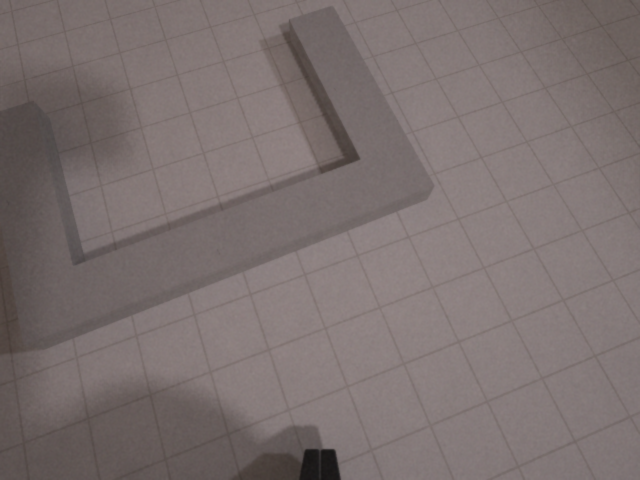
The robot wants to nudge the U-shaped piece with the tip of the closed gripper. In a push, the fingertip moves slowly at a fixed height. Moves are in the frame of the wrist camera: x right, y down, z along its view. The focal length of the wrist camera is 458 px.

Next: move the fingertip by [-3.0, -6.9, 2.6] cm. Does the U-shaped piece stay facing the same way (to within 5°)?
Yes
